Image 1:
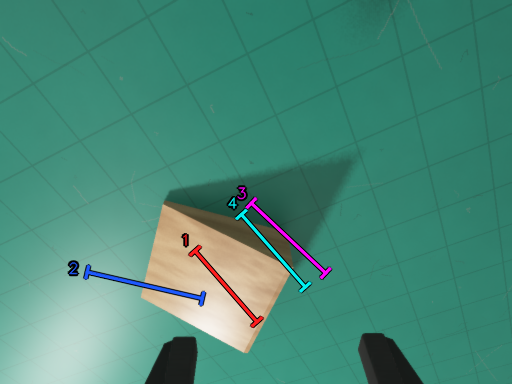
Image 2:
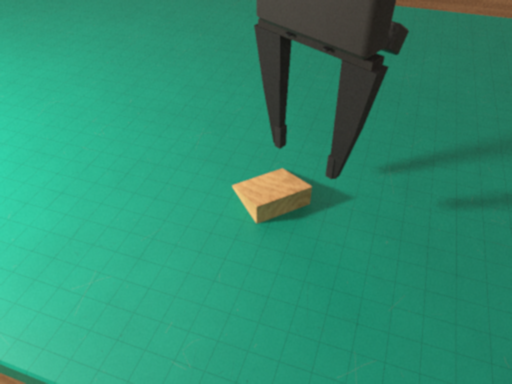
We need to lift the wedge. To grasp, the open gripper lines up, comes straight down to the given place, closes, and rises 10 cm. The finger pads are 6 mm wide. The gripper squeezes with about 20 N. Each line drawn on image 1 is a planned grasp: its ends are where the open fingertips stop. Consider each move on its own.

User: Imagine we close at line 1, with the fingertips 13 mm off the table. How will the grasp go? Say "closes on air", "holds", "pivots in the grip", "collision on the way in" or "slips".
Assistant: collision on the way in

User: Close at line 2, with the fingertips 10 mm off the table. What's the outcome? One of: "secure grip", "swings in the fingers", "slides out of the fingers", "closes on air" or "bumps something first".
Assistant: bumps something first
